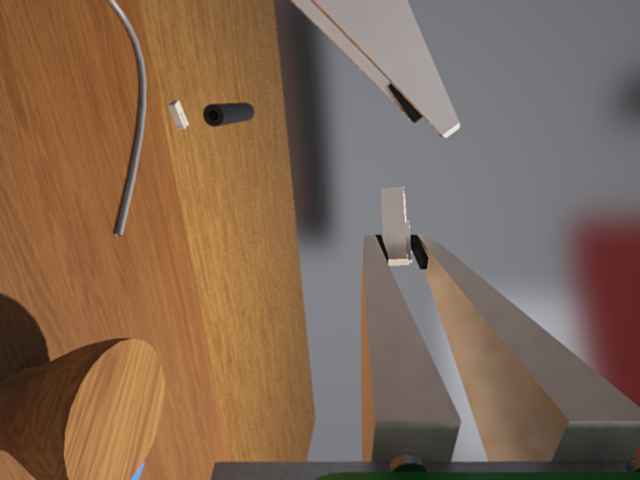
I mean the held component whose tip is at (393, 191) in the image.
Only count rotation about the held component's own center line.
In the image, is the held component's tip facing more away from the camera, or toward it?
Away
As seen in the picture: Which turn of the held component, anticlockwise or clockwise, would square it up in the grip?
Clockwise
